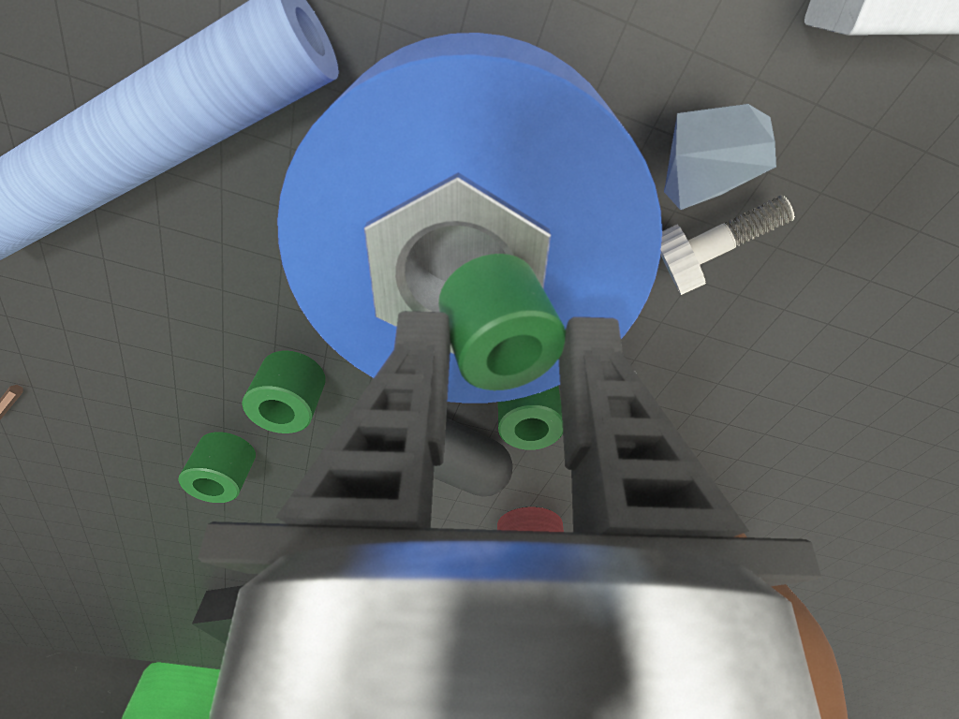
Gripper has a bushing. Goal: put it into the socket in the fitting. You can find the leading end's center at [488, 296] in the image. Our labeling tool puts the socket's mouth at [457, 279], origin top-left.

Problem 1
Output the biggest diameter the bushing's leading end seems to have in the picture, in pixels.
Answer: 101 px

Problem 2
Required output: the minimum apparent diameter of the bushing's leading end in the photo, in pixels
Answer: 73 px

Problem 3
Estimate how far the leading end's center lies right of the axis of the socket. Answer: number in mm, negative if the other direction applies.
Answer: 7.6

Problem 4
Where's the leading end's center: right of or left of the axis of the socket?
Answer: right

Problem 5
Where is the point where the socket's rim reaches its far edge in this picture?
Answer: [456, 322]

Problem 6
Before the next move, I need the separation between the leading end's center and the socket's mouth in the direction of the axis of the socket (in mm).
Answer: 5.5 mm

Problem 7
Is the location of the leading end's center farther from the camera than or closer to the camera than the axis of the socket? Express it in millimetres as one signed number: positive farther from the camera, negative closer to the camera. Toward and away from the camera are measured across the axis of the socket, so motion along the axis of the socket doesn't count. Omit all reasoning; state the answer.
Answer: 0.8

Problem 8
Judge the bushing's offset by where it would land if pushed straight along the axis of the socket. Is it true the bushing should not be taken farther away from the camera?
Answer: Yes

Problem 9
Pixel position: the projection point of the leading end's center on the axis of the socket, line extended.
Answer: [456, 291]

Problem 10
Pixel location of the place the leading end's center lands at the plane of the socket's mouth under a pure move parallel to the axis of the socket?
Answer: [488, 284]

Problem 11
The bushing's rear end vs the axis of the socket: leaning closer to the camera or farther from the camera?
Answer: farther

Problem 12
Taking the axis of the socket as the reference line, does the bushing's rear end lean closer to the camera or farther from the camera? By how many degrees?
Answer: farther, 8°

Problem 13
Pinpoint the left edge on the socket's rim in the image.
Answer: [403, 276]

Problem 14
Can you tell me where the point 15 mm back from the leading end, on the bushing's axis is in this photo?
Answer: [507, 340]

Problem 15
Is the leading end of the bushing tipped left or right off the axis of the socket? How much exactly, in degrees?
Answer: left, 17°

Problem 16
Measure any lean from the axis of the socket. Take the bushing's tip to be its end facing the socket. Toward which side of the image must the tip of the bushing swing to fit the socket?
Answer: Right

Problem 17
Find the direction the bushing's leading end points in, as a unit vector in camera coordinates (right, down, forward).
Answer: [-0.27, -0.72, 0.64]
